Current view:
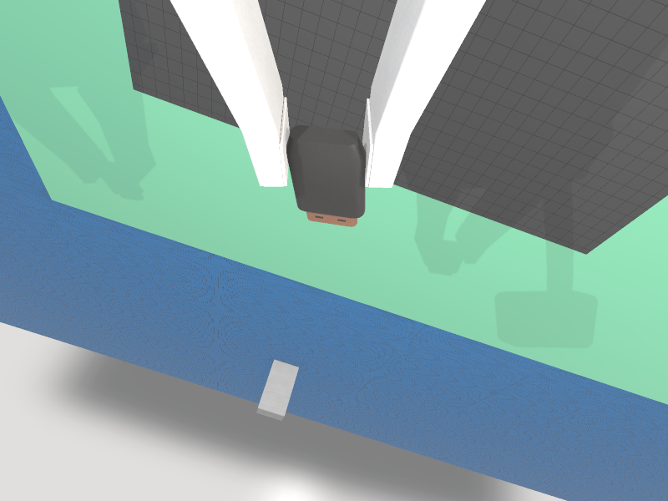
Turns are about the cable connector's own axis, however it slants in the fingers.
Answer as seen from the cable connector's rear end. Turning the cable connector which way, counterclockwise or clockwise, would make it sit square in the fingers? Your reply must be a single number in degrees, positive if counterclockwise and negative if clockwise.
+13

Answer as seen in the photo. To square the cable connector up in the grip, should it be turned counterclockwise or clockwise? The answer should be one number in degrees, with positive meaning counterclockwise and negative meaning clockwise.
+13
